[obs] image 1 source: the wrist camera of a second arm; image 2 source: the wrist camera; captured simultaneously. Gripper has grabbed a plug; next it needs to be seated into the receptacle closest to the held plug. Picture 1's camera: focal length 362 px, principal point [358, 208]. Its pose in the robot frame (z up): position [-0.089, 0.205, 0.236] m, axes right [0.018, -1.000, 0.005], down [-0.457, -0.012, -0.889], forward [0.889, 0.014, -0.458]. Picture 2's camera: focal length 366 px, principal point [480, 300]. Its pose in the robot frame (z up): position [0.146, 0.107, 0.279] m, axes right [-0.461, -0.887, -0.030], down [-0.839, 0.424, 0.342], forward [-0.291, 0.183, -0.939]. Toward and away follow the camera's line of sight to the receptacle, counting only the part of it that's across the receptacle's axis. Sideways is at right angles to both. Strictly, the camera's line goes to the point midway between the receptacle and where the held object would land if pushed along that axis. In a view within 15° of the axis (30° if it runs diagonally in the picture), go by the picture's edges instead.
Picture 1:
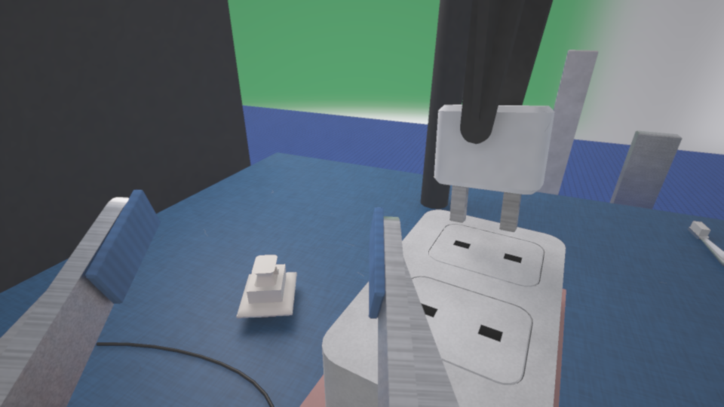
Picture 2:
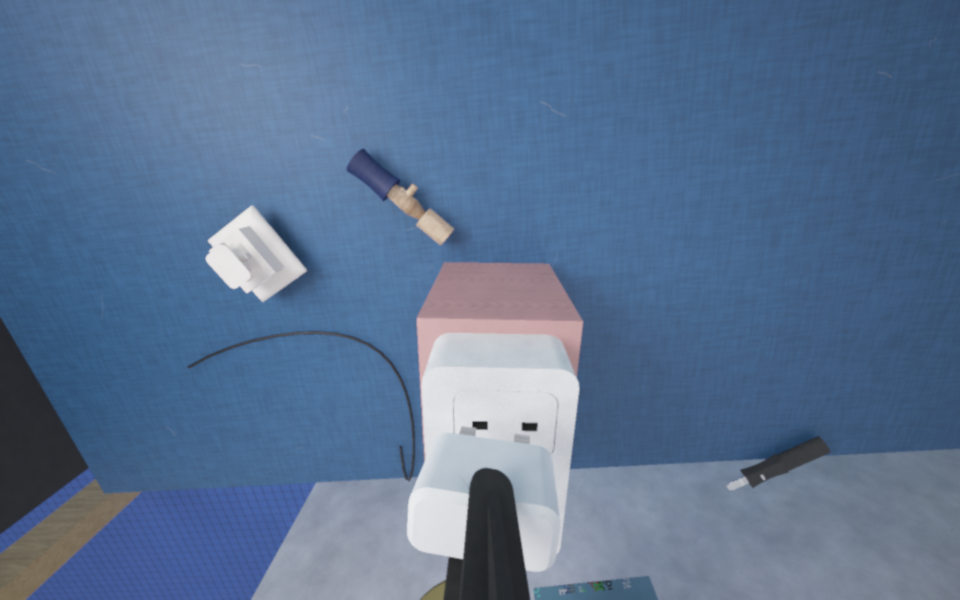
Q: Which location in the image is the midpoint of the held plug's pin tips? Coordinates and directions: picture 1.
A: [481, 225]

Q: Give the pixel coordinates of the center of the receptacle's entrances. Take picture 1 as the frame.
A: [486, 251]

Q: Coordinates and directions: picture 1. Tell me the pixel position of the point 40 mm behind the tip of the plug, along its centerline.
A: [491, 134]

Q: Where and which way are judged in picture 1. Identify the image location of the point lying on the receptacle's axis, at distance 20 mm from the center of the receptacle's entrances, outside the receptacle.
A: [494, 211]

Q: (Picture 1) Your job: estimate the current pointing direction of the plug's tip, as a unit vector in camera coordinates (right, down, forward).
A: [0.00, 0.96, 0.29]

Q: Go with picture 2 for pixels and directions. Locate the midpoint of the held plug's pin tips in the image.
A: [494, 434]

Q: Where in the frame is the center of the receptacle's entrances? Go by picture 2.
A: [504, 426]

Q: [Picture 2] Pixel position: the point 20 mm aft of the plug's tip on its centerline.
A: [490, 464]

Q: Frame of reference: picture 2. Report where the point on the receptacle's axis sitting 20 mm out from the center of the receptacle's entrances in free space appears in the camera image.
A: [506, 460]

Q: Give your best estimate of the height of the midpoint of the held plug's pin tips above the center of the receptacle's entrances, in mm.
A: 10.0 mm

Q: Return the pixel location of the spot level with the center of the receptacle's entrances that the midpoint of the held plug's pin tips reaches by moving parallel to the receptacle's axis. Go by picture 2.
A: [494, 418]

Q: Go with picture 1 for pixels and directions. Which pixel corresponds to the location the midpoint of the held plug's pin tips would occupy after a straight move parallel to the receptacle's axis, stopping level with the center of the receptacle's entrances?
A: [478, 244]

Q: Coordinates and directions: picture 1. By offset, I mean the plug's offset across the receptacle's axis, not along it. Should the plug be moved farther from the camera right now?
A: No

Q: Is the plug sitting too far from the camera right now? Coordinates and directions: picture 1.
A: Yes

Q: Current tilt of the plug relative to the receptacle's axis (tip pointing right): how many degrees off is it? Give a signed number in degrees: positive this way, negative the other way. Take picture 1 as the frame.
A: 4

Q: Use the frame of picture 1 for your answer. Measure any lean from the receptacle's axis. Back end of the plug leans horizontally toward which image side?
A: Left

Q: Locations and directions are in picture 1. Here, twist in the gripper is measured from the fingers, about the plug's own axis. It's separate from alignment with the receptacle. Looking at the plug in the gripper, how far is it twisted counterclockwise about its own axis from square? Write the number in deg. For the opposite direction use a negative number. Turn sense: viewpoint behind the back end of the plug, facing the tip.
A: 10

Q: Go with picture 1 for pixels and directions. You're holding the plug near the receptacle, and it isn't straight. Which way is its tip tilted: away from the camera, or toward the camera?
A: toward

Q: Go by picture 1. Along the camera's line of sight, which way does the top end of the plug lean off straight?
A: Away from the camera

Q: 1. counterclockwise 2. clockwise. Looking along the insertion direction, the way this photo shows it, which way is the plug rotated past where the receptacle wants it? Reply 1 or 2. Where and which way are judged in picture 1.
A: 2

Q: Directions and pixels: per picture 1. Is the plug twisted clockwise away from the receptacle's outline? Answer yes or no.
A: Yes

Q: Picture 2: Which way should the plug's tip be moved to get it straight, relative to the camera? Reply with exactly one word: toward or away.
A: toward

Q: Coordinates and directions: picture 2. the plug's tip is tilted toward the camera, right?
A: no
